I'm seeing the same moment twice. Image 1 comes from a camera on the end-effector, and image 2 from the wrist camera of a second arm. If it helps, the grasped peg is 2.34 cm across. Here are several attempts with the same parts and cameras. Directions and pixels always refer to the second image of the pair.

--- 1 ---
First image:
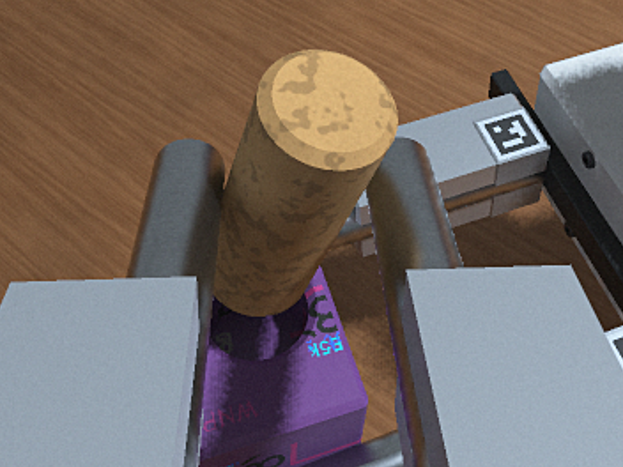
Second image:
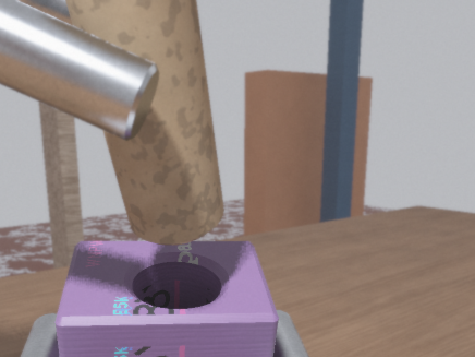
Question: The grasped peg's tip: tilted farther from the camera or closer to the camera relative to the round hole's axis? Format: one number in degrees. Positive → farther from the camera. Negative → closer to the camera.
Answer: 10
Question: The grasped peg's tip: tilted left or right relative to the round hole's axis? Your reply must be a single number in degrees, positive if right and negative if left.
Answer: 11
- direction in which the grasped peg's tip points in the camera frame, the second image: [0.12, 0.75, 0.65]

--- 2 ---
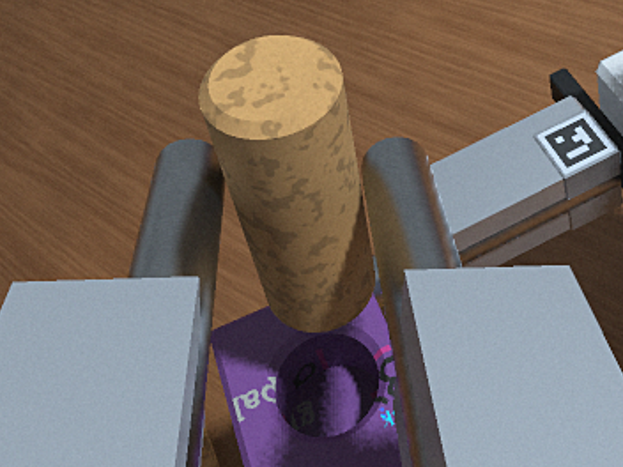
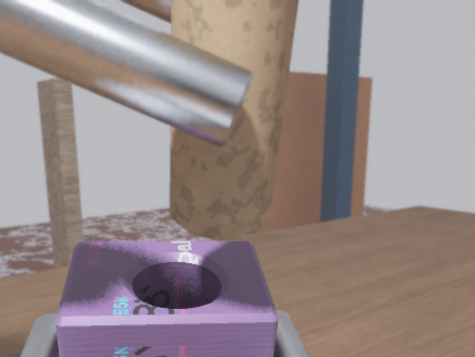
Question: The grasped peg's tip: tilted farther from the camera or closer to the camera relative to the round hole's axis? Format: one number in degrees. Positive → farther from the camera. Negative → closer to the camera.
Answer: 3
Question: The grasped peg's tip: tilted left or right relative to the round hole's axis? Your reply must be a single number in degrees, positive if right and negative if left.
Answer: 0
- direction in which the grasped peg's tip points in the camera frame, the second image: [-0.06, 0.83, 0.56]

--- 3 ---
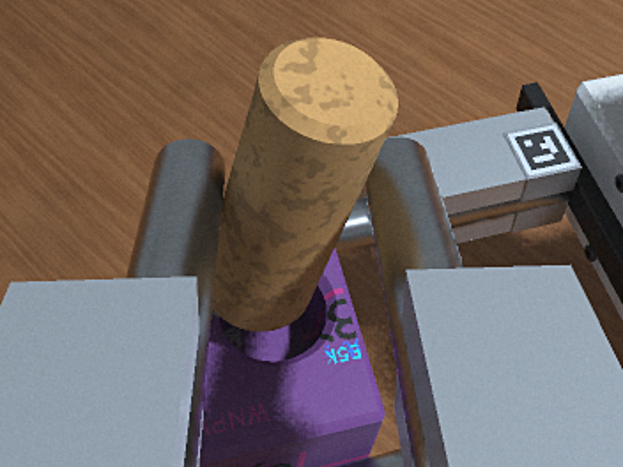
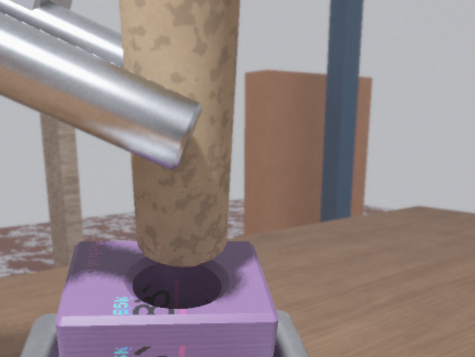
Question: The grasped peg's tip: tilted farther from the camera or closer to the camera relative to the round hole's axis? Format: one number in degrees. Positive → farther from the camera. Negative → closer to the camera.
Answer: 7
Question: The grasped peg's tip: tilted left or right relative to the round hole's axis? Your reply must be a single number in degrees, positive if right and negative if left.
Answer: 2
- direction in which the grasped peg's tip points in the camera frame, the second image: [-0.04, 0.79, 0.61]

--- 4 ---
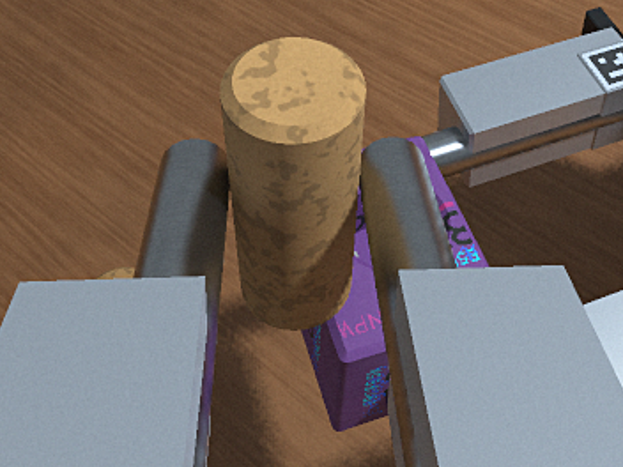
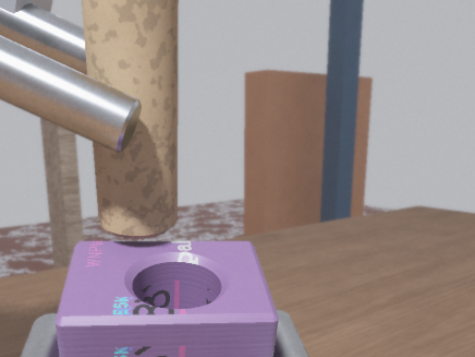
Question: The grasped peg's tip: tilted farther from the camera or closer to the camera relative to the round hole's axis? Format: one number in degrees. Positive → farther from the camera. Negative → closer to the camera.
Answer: -1
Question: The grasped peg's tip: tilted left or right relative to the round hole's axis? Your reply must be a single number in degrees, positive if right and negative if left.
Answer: 1
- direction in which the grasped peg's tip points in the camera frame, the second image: [-0.04, 0.87, 0.49]

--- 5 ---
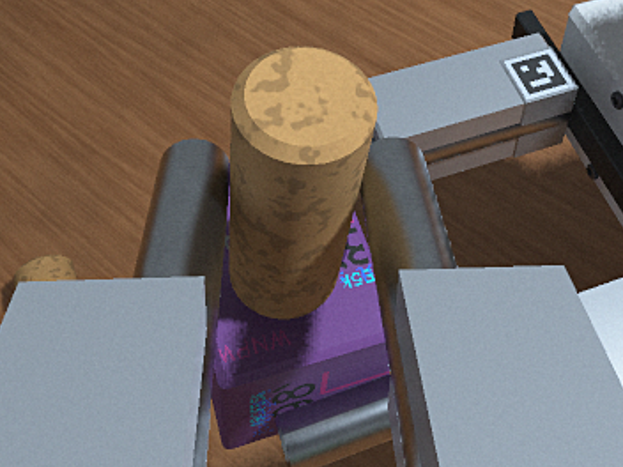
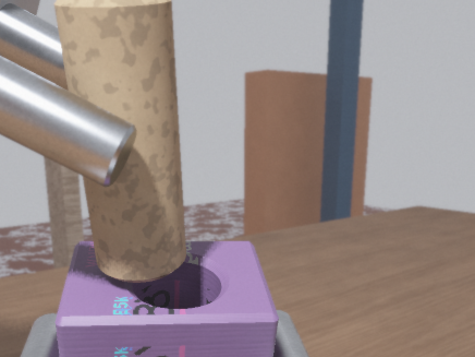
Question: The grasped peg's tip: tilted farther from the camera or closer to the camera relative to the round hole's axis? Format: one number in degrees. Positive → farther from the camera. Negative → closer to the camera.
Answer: 0
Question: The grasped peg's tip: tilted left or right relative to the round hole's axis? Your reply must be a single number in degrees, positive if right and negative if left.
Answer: 5
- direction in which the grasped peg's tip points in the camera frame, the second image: [0.02, 0.85, 0.52]
